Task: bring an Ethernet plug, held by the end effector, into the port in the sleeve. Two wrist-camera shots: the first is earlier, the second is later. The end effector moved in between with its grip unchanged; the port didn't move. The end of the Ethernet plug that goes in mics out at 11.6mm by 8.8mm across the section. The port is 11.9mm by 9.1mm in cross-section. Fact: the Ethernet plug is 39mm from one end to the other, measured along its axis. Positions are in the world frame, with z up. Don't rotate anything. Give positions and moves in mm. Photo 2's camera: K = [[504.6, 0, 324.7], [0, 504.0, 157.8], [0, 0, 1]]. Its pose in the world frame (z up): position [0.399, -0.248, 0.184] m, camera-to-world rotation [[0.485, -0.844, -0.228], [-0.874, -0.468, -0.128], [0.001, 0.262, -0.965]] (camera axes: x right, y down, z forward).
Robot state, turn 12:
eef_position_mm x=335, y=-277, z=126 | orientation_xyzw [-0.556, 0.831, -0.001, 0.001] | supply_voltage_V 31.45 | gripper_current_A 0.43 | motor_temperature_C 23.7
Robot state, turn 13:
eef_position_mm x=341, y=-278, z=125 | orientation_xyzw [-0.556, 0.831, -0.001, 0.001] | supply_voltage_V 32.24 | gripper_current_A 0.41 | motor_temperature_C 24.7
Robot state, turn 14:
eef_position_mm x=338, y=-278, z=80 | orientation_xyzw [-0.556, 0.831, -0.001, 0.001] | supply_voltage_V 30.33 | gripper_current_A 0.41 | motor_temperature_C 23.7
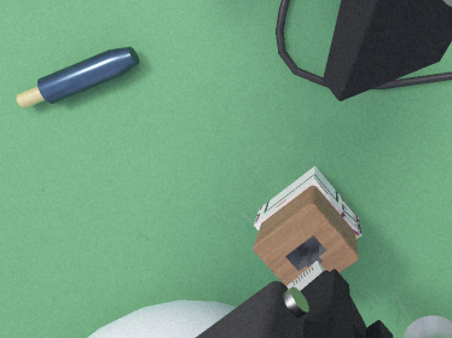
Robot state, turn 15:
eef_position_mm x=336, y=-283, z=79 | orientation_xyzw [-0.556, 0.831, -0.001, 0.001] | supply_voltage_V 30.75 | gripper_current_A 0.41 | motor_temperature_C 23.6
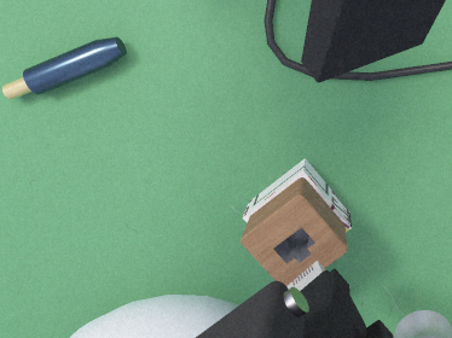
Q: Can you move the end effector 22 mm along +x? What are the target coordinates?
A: x=358, y=-283, z=79

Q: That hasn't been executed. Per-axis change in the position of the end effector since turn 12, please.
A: x=1, y=-6, z=-47

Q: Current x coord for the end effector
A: 336
